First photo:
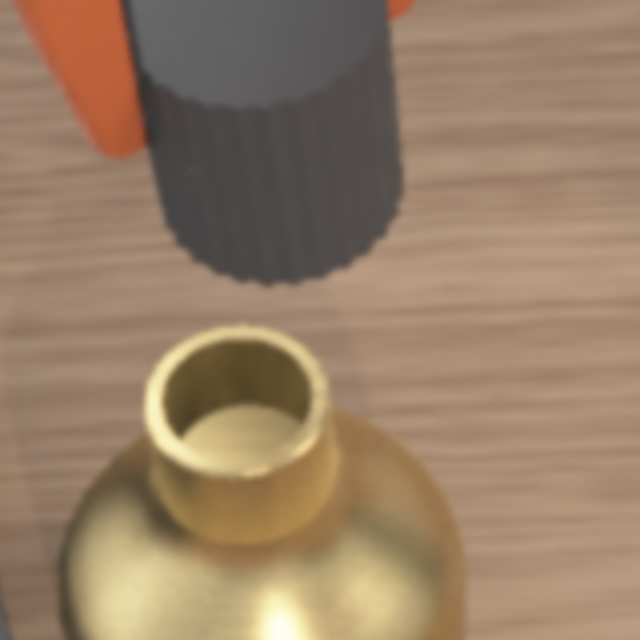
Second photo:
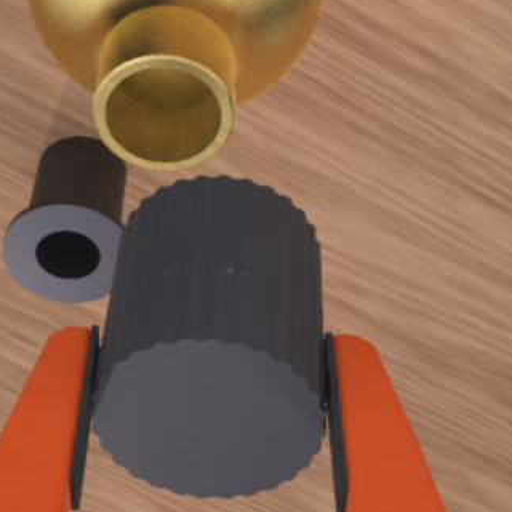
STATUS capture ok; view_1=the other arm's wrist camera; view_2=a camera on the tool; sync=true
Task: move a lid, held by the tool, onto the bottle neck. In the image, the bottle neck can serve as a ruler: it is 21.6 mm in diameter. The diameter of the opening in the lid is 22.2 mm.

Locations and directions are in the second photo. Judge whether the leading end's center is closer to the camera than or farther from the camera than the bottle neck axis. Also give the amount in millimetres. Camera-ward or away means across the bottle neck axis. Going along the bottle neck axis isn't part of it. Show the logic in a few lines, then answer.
The second photo: leading end at (219, 254), bottle neck at (163, 116)
The first photo: leading end at (282, 189), bottle neck at (236, 397)
Let g be the gap along the axis, d the offset away from the second photo's camera, and s the offset to the right in the second photo
s ≈ 8.8 mm
In the second photo it looks 17.0 mm out along the axis: 0.59 g + 0.81 d - 0.03 s = 17.0
In the first photo it looks 21.2 mm out along the axis: 0.59 g - 0.73 d + 0.33 s = 21.2
Solving: g = 30.2 mm, d = -0.7 mm
So: 0.7 mm closer
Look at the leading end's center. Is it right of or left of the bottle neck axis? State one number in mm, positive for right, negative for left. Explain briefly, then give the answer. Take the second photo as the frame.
Leading end at (219, 254), bottle neck at (163, 116)
Gap along the axis ≈ 30.2 mm
Pushed straight on, it lands at (221, 116)
Its miss has a component of 58.5 px right
Scale that way ≈ 6.65 px/mm
Offset = 58.5 / 6.65 = 8.8 mm
So: 8.8
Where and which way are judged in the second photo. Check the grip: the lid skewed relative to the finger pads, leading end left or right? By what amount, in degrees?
2° right
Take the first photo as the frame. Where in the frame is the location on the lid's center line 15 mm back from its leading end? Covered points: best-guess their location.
(267, 92)
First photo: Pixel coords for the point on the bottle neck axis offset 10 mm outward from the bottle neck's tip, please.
(229, 345)
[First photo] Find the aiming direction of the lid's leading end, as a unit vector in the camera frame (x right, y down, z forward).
[0.03, 0.51, 0.86]
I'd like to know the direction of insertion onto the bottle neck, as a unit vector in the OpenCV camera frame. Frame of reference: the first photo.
[0.00, 0.53, 0.85]
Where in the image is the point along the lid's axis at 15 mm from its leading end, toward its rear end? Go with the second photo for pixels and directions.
(213, 340)
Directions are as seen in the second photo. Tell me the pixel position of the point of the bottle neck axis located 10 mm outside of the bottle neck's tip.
(159, 157)
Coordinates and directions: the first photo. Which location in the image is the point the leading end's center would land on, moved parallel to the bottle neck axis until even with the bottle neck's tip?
(299, 361)
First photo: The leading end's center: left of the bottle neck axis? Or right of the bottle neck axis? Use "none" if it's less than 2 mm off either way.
right
